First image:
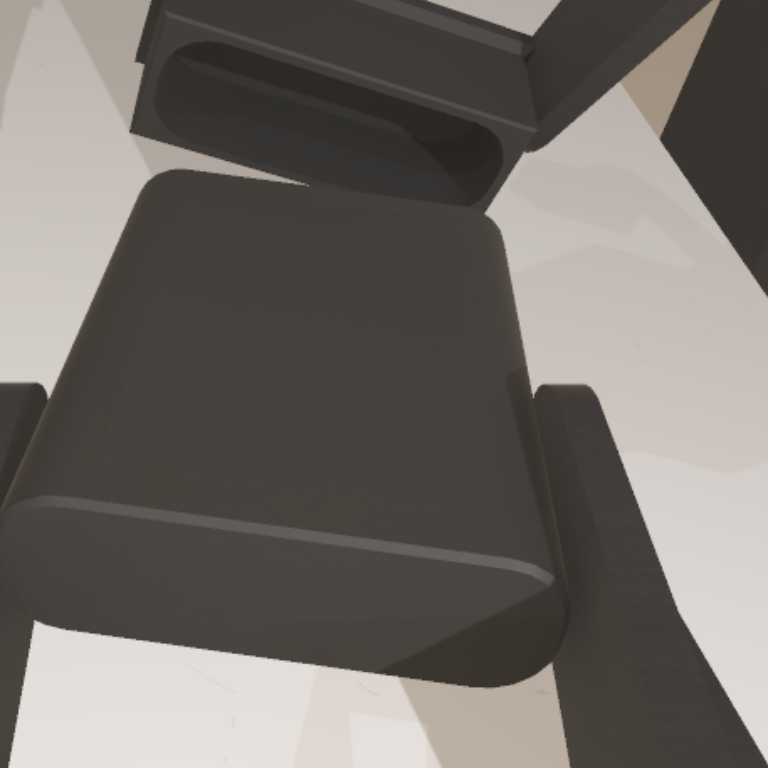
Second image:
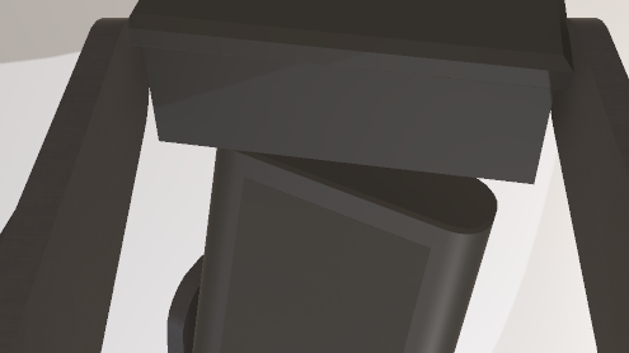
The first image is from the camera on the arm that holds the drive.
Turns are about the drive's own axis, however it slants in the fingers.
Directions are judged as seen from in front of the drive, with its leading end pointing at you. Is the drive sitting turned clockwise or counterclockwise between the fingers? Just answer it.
Counterclockwise
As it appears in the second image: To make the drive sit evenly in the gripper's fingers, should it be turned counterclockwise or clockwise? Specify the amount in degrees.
6 degrees clockwise
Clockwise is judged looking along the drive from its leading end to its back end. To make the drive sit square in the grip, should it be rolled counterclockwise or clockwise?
Clockwise
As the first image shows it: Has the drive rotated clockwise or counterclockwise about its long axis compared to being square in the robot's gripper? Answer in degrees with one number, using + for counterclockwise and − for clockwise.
-6
